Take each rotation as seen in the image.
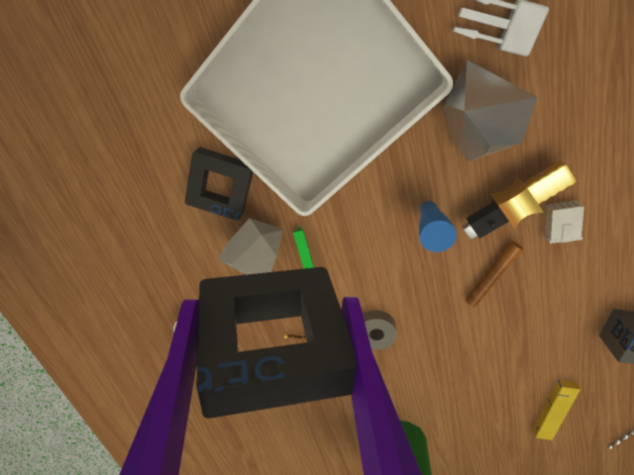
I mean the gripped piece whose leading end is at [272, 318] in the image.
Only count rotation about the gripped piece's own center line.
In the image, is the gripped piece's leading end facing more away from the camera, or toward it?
toward

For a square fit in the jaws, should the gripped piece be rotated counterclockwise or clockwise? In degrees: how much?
clockwise, 7°
